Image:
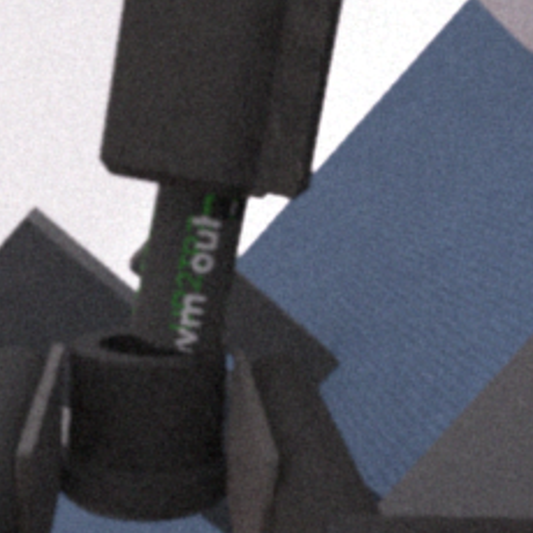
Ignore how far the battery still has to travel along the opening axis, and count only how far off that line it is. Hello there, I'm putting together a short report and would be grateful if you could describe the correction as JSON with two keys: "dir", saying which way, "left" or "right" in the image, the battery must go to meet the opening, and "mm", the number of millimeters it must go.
{"dir": "left", "mm": 4}
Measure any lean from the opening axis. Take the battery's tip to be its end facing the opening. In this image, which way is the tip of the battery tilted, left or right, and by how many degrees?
Left, 9 degrees
